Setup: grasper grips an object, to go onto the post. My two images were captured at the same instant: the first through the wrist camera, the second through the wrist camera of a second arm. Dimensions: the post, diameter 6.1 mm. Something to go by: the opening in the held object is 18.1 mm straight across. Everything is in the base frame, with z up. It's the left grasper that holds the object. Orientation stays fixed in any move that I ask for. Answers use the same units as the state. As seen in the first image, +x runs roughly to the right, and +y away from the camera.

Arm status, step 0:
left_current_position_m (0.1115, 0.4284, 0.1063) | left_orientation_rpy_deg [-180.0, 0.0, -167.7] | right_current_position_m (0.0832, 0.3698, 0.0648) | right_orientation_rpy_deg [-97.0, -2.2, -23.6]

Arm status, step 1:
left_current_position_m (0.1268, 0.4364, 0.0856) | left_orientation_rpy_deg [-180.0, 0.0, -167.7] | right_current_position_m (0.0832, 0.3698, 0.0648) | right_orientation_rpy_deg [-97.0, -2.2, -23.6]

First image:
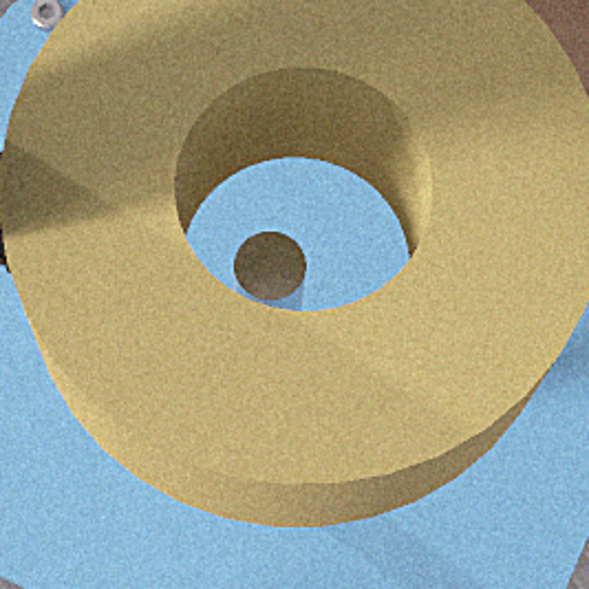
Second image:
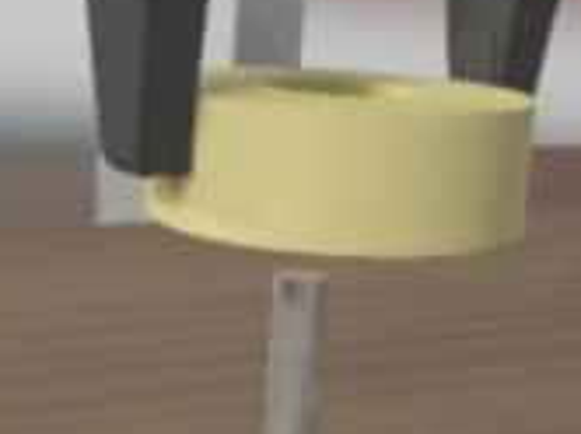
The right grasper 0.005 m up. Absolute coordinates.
(0.0832, 0.3698, 0.0698)
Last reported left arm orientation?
[-180.0, 0.0, -167.7]
